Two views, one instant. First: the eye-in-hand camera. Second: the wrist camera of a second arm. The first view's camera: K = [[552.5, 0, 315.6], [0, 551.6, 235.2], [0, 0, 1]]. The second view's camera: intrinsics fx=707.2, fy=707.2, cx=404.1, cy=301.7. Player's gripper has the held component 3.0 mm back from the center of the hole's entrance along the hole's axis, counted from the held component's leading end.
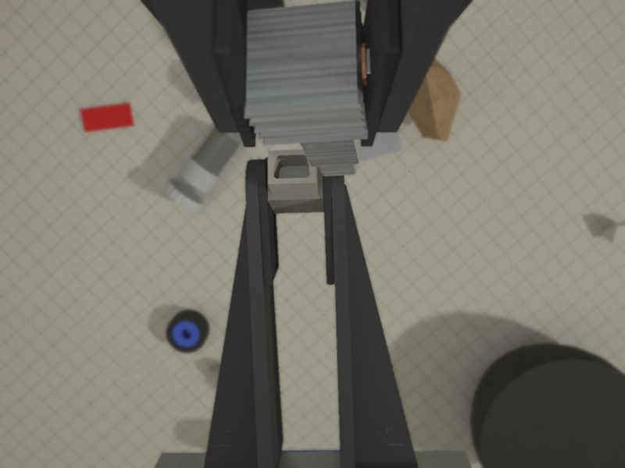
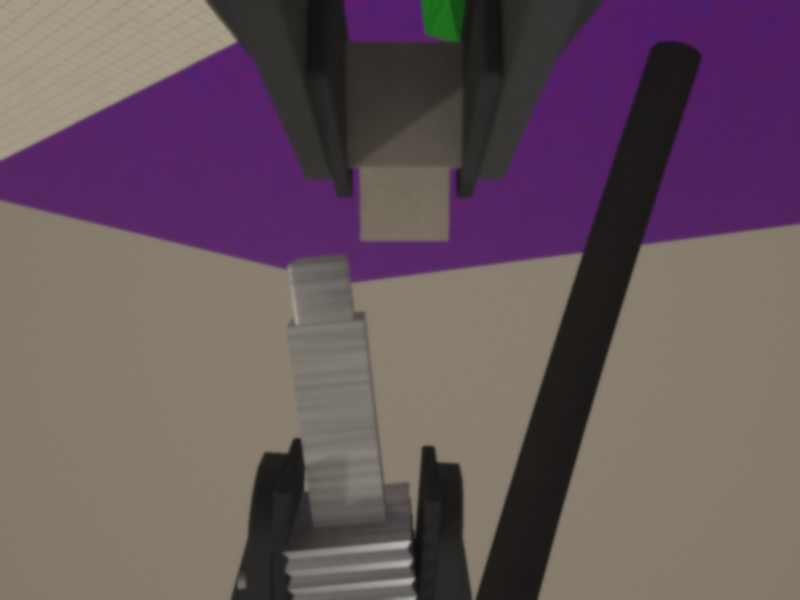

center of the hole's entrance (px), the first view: (291, 166)
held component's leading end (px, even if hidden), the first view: (339, 165)
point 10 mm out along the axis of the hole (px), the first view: (287, 153)
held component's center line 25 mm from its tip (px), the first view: (325, 126)
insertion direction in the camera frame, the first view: [0.06, 0.19, 0.98]
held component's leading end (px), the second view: (319, 258)
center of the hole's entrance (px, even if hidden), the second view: (404, 237)
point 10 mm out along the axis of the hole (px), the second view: (404, 305)
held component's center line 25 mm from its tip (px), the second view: (339, 422)
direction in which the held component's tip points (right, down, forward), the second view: [-0.10, -0.97, -0.21]
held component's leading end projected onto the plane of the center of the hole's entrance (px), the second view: (318, 237)
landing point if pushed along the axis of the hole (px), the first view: (339, 169)

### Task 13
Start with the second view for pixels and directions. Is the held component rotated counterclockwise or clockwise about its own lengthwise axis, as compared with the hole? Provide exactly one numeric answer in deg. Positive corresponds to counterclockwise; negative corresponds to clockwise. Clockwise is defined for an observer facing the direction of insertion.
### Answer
0

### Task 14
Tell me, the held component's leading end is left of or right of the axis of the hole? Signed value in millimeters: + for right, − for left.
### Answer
-12

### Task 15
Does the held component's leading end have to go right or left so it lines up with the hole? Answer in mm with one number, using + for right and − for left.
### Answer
+12

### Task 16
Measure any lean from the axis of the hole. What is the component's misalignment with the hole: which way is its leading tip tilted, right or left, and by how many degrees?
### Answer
Left, 6 degrees

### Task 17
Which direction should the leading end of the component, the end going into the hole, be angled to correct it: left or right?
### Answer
right

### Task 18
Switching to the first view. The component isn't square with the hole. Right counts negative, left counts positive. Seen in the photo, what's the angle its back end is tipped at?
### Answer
5°

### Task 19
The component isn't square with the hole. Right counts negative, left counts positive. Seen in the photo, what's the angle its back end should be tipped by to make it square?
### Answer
-5°
